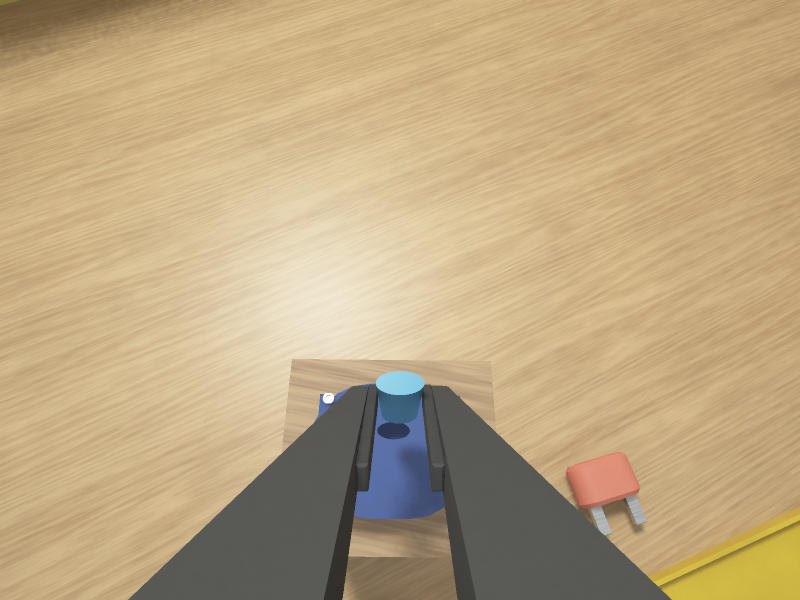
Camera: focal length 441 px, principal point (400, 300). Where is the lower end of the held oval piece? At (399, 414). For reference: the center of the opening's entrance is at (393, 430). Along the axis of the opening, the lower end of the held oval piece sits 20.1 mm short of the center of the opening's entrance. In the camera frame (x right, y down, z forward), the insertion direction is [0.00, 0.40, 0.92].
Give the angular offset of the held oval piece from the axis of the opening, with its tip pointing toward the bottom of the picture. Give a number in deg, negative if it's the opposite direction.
1
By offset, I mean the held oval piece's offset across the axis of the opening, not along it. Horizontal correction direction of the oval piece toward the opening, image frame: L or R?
L
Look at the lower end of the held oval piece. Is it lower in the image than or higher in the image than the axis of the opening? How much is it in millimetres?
2.2 mm higher
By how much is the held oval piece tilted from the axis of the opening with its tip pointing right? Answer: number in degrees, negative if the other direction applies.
0
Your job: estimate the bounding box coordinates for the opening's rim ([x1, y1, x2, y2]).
[377, 422, 409, 439]
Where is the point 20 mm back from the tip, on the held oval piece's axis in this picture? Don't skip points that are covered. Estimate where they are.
(399, 400)
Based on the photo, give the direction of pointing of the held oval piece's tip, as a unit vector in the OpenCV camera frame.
[0.00, 0.41, 0.91]
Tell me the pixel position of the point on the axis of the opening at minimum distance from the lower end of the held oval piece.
(392, 421)
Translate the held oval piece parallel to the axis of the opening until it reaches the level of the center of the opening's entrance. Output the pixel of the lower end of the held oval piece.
(399, 424)
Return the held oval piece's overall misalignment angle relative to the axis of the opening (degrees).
1
